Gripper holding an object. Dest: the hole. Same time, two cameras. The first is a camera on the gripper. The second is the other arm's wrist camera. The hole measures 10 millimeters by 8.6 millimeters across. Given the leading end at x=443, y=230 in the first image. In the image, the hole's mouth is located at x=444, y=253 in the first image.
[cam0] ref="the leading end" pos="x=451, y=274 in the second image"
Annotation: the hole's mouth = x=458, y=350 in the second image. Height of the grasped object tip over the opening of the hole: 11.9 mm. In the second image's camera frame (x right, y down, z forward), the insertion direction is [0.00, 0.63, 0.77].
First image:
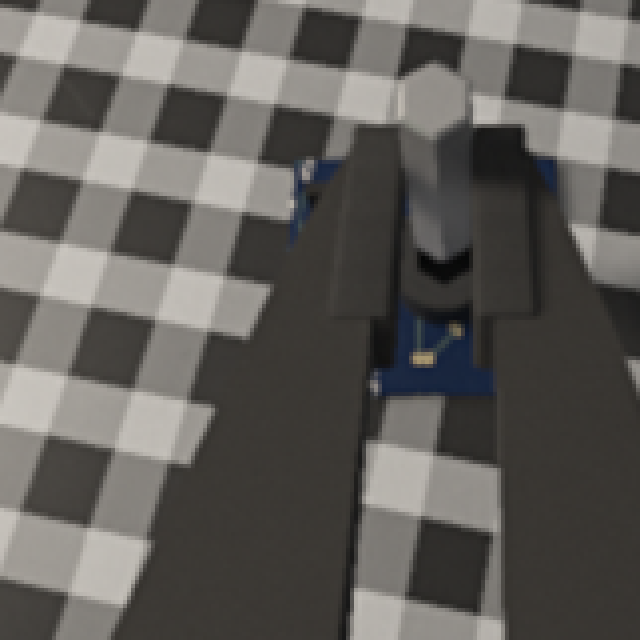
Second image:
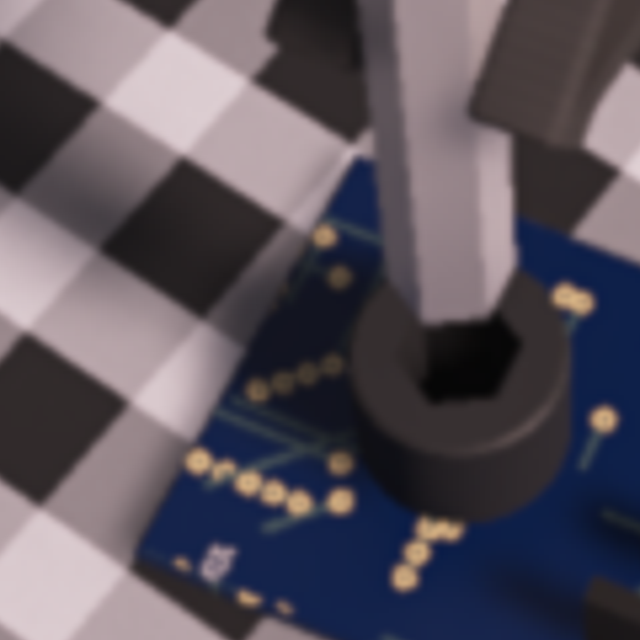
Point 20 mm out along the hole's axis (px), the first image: x=442, y=215
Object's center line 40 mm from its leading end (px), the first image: x=437, y=131
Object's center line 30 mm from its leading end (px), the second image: x=434, y=52
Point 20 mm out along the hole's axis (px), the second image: x=449, y=217
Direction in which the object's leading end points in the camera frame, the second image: [0.01, 0.63, 0.77]
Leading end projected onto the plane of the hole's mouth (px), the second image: x=456, y=351
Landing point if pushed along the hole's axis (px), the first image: x=445, y=252

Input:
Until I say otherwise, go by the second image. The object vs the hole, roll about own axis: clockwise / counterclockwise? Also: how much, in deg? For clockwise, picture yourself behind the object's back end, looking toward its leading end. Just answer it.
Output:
0°

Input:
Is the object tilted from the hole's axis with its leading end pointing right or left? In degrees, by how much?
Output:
0°

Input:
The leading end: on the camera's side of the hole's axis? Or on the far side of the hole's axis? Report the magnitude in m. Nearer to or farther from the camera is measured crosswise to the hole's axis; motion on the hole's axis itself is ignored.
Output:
Camera's side, 0.0001 m

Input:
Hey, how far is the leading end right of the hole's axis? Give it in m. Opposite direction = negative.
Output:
-0.0002

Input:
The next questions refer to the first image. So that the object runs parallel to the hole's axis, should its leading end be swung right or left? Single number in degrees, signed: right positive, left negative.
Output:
0
